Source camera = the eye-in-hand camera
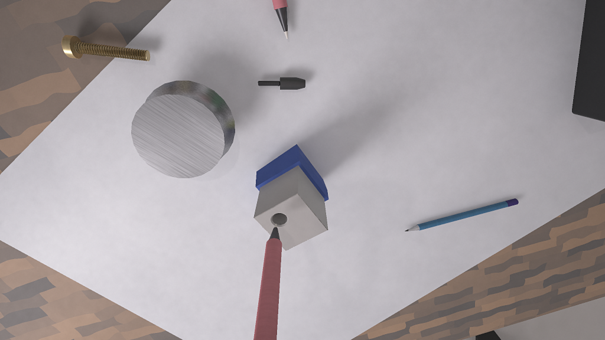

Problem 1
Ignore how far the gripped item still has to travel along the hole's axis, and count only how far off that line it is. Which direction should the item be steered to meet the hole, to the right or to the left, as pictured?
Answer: It should be steered to the right.

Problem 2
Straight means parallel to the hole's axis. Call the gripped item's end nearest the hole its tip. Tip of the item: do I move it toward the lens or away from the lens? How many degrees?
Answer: Toward the lens, 3.6°

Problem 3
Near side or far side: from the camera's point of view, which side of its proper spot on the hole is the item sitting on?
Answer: Near side
